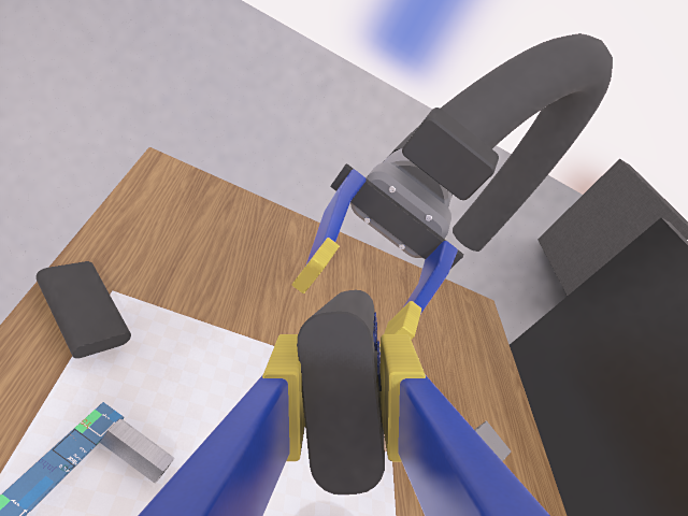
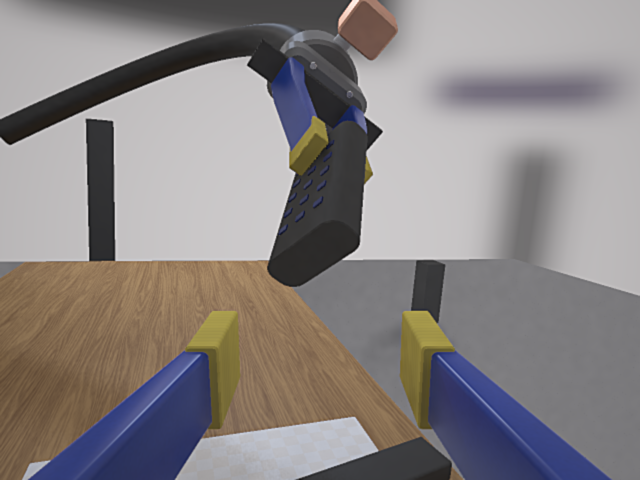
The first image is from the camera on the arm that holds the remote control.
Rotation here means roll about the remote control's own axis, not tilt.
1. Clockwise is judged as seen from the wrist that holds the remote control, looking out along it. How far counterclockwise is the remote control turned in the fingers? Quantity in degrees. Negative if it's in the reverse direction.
6.2
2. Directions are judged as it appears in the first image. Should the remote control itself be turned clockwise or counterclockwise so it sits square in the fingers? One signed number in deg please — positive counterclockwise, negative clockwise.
-6.2
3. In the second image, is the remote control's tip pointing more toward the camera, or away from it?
toward
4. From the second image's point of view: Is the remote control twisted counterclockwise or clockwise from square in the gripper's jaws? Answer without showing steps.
clockwise
